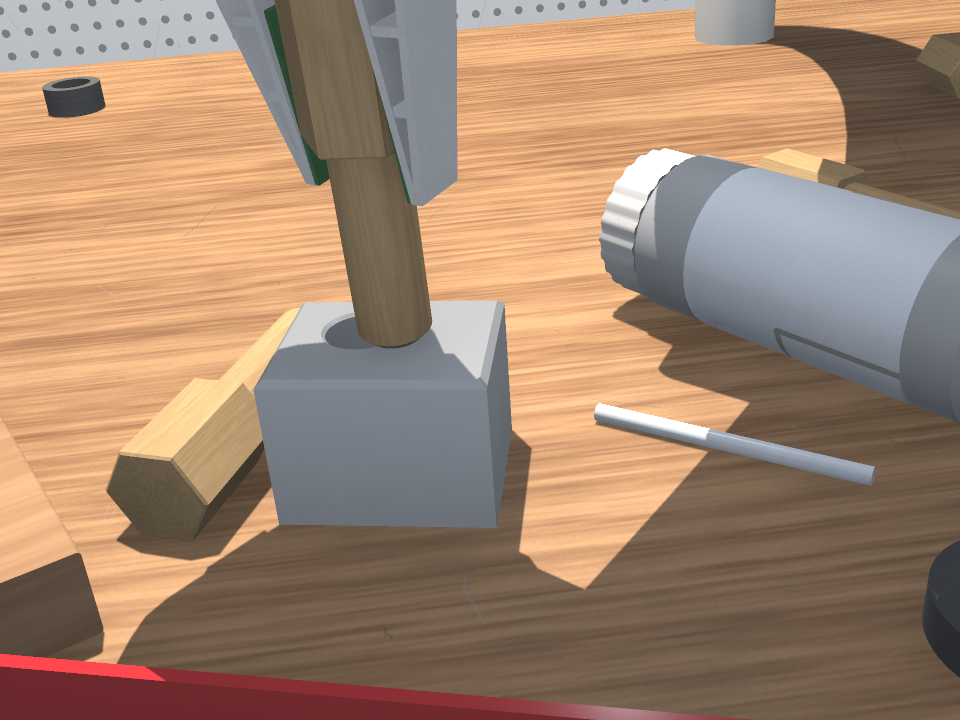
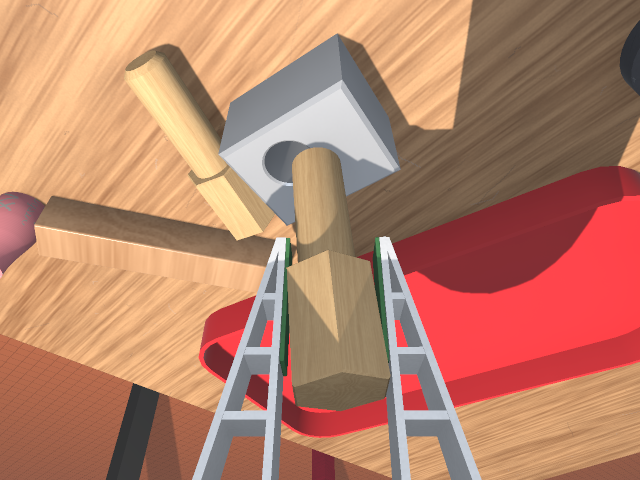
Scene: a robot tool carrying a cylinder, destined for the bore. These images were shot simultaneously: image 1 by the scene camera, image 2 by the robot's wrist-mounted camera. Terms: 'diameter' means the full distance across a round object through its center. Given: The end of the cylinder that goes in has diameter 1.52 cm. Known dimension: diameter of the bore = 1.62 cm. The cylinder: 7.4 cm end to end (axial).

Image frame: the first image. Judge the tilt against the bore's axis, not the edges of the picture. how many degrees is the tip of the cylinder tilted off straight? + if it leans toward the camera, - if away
-7.0°
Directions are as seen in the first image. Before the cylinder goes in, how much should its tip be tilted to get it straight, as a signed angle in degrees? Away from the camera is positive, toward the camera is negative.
-7.0°
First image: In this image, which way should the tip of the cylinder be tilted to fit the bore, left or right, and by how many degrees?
Left, 2.2 degrees
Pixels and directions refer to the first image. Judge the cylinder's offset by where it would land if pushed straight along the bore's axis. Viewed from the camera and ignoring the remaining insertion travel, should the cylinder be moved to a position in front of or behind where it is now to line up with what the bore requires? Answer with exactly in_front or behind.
behind
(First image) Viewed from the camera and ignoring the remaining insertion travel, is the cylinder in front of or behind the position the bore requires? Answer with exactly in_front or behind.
in_front
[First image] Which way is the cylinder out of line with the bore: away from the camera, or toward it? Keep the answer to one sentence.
It is out of line toward the camera.
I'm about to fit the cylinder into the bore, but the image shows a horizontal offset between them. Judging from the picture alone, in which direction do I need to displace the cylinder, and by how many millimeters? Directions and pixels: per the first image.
Left, 7 mm.
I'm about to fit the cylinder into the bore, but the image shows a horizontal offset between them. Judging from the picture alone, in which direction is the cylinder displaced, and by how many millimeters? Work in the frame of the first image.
Right, 7 mm.
